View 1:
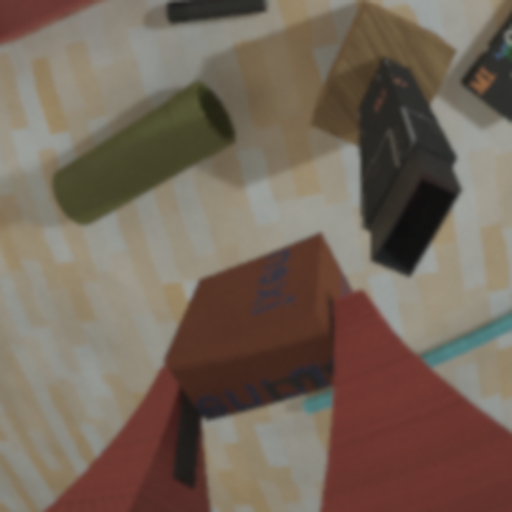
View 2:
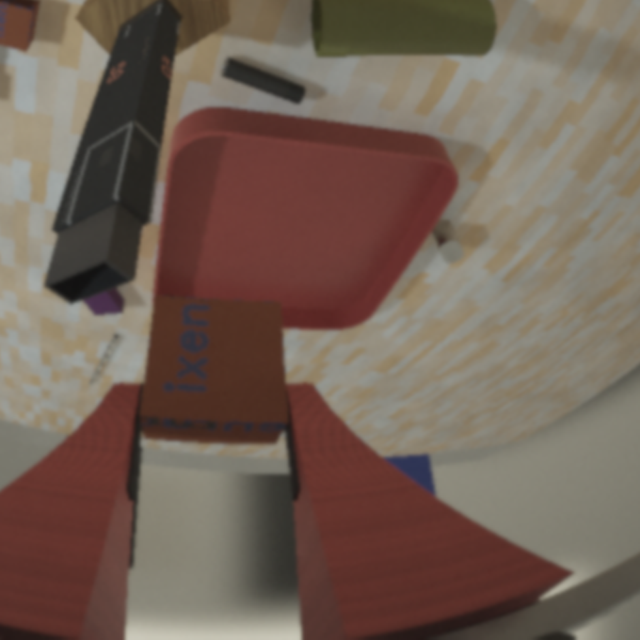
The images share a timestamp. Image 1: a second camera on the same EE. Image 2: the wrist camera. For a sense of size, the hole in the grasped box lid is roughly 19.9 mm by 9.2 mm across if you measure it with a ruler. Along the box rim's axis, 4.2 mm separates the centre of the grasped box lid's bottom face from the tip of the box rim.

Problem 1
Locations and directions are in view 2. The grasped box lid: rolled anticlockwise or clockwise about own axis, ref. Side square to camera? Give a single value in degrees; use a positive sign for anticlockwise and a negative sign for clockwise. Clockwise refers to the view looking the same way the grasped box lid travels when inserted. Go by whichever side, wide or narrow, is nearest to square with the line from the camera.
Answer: -2.6

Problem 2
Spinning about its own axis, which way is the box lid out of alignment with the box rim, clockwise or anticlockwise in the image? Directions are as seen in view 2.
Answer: It's out clockwise.

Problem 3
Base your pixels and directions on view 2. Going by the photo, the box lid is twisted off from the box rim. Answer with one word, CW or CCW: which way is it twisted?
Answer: CW

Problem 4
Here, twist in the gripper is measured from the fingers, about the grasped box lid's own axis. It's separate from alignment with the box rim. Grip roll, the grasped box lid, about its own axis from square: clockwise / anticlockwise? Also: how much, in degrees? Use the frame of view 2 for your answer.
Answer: clockwise, 3.3°
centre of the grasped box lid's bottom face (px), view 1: (275, 284)
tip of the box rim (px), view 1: (416, 227)
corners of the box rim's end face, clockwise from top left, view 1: (422, 171), (463, 189), (410, 278), (370, 261)
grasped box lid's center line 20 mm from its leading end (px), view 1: (260, 355)
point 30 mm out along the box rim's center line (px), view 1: (437, 326)
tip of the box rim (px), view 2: (87, 283)
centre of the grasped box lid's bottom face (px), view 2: (215, 315)
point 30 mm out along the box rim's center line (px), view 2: (60, 428)
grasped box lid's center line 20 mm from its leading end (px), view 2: (212, 412)
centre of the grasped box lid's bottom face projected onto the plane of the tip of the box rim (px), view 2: (216, 297)
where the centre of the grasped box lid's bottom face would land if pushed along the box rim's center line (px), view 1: (278, 272)

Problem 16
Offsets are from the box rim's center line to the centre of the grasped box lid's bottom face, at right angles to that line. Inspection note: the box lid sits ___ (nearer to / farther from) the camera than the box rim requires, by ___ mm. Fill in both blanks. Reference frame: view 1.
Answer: Farther from, 10 mm

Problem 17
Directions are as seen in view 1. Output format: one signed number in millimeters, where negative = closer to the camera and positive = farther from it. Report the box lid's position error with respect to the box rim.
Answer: 10
